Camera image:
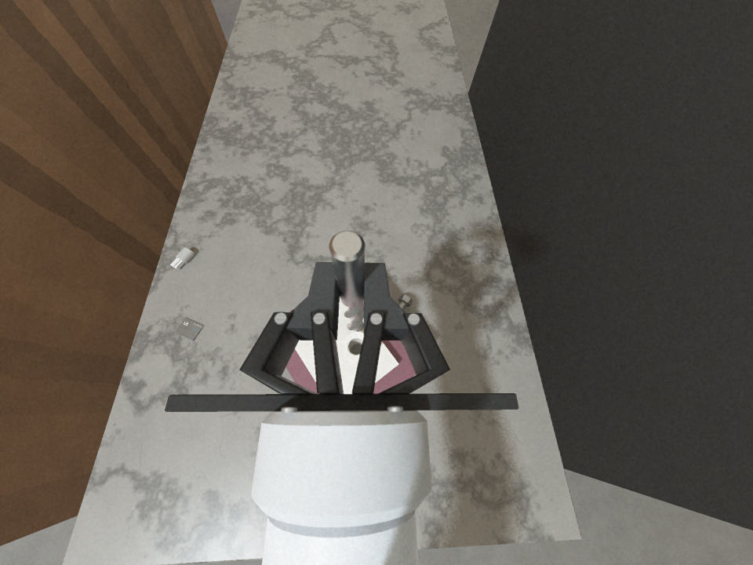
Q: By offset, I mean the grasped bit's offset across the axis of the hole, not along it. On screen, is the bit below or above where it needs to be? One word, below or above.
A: above

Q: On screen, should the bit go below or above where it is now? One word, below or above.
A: below
